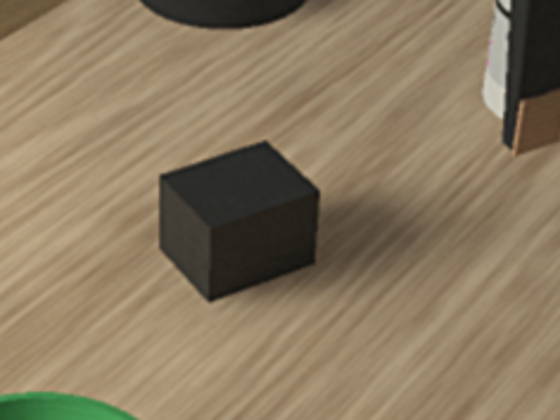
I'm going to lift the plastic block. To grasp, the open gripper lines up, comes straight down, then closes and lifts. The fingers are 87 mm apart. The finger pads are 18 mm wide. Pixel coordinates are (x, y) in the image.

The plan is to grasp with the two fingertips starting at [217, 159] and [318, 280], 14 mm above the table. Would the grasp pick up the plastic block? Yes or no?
Yes
